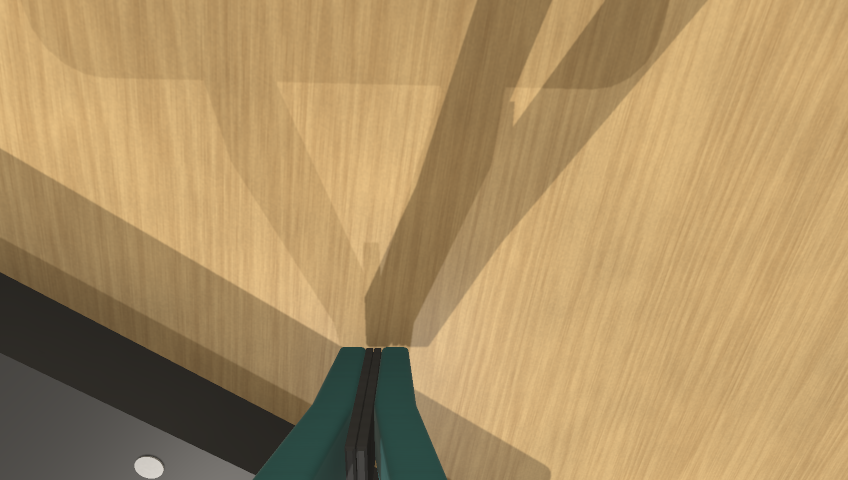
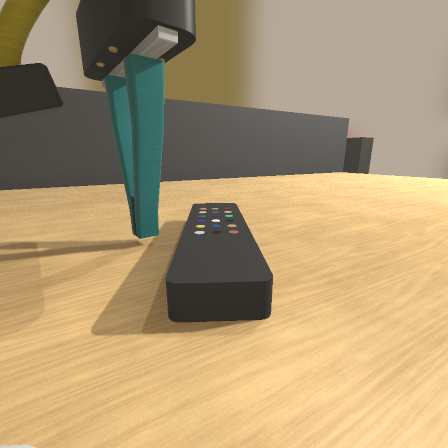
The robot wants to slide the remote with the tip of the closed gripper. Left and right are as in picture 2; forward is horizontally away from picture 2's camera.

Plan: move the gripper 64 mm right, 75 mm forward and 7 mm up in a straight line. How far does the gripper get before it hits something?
About 33 mm
